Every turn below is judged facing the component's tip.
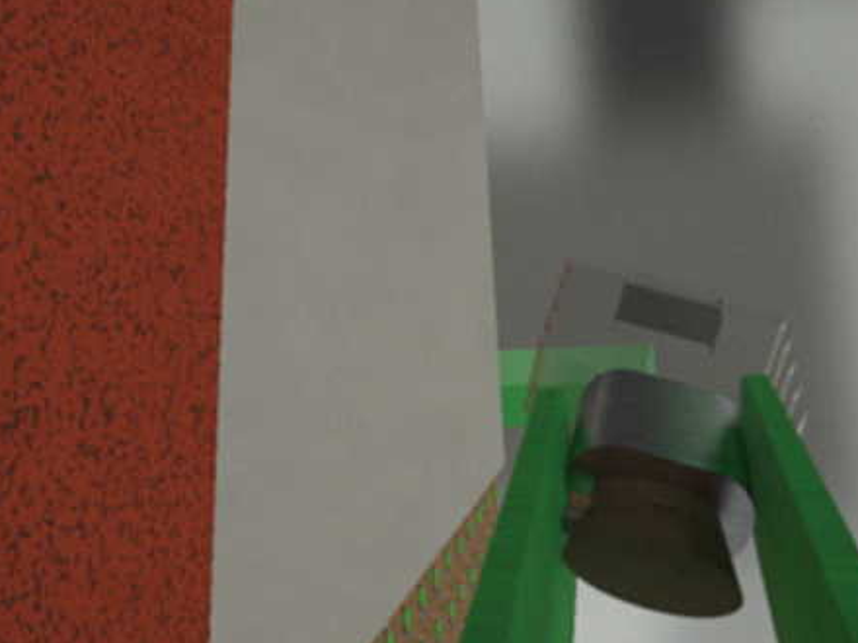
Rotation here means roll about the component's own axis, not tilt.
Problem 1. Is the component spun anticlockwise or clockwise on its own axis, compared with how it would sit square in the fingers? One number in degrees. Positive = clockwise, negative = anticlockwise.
-19.1
